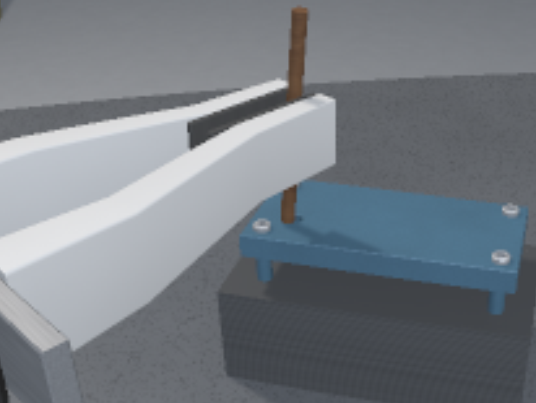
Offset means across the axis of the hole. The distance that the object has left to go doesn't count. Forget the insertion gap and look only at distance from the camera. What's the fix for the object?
Move it away from the camera.
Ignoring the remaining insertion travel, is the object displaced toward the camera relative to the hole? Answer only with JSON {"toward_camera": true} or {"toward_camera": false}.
{"toward_camera": true}
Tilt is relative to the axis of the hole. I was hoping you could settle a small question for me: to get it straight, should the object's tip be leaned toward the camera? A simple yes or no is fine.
Yes
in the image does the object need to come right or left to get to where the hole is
right
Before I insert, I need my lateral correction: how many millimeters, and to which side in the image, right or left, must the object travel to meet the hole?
2.2 mm, right
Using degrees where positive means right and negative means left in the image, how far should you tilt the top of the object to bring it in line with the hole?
-4°
